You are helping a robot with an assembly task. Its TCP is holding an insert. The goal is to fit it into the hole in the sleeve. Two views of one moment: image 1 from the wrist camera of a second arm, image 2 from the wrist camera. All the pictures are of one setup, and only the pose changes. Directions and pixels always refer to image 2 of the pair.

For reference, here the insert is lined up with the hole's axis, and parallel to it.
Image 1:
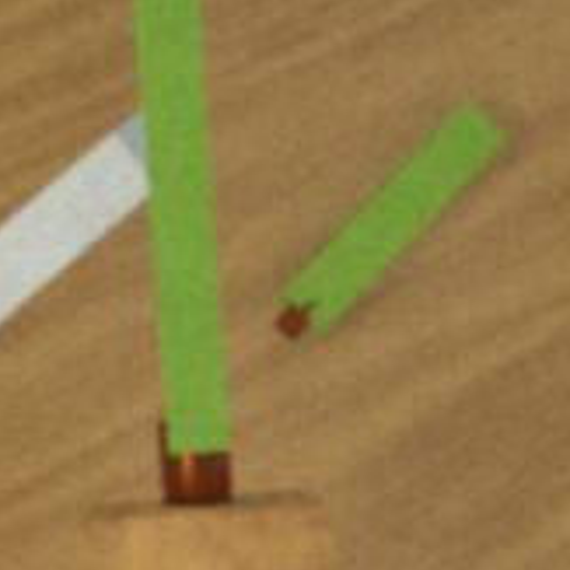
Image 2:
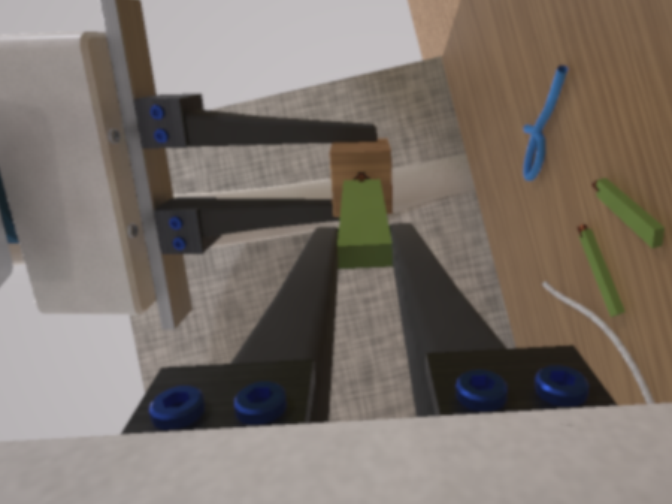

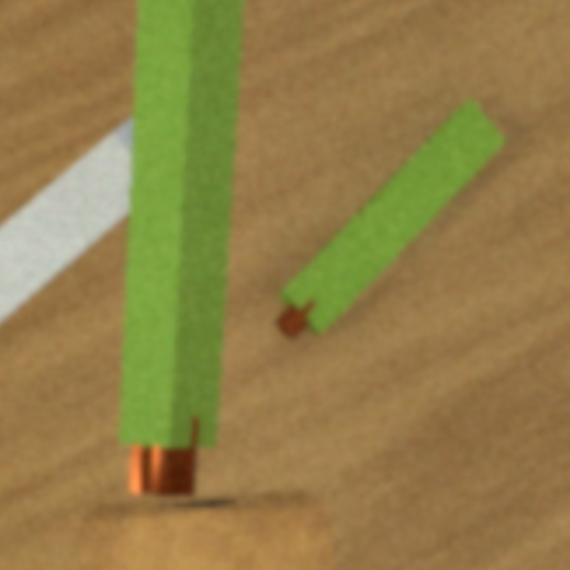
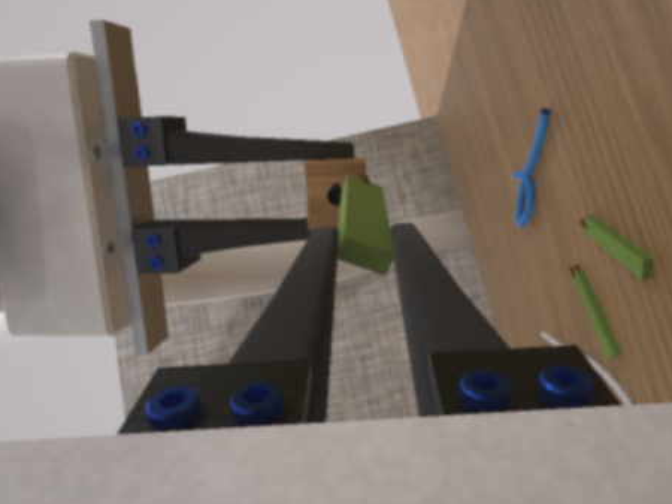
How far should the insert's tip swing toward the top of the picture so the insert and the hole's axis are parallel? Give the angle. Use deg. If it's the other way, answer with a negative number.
-8
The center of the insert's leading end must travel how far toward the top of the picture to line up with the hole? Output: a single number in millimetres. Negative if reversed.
-3.9
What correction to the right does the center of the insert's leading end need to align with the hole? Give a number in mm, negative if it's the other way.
-8.4
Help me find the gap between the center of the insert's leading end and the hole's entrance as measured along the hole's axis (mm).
0.5

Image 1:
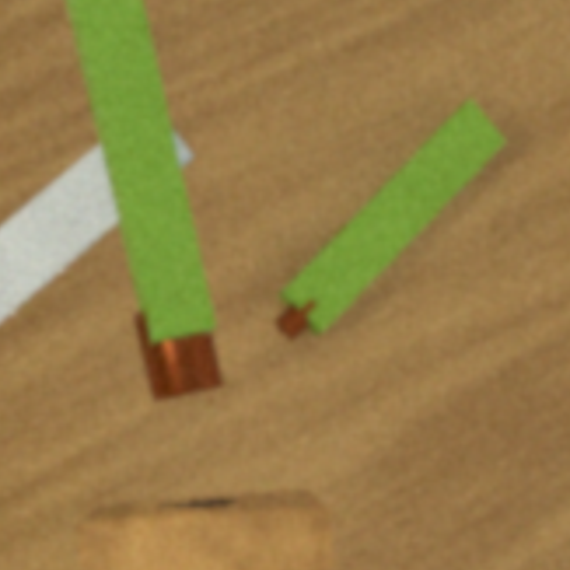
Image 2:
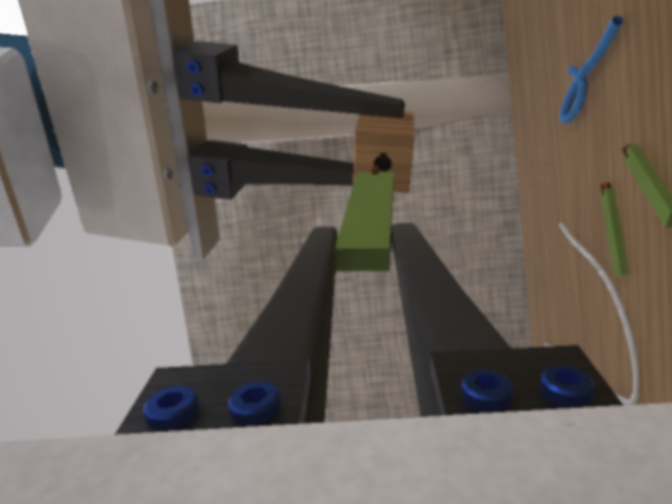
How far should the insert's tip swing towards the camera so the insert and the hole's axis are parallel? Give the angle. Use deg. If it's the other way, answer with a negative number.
9
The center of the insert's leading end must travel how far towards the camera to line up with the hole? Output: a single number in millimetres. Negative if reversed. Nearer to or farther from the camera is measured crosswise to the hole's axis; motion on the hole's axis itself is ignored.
0.0
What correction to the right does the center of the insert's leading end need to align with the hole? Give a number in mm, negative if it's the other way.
1.7
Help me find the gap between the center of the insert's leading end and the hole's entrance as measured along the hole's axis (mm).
10.2

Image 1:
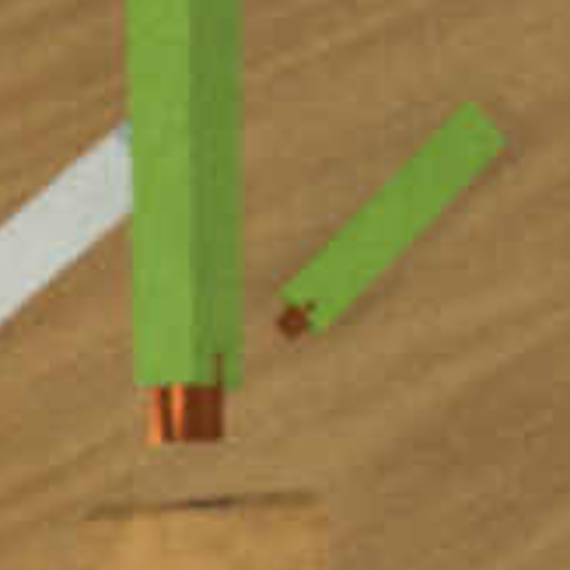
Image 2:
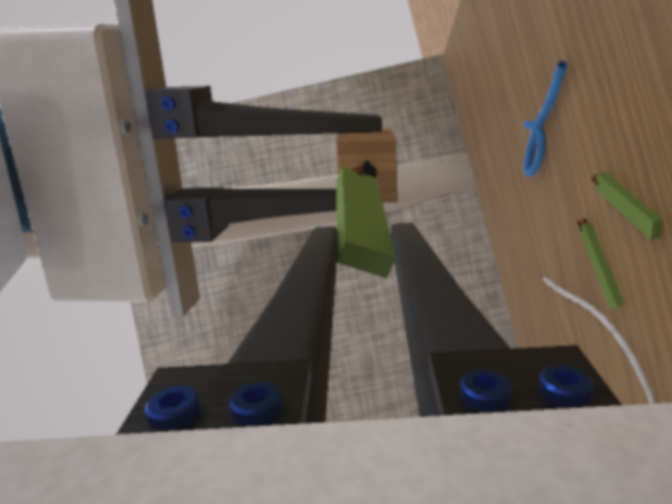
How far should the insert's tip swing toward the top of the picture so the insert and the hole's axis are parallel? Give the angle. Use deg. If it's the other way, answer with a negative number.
-3
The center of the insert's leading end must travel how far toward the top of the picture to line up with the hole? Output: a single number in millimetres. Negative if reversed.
-0.5
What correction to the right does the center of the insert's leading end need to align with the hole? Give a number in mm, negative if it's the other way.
3.9
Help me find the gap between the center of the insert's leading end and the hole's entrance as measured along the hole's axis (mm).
5.9
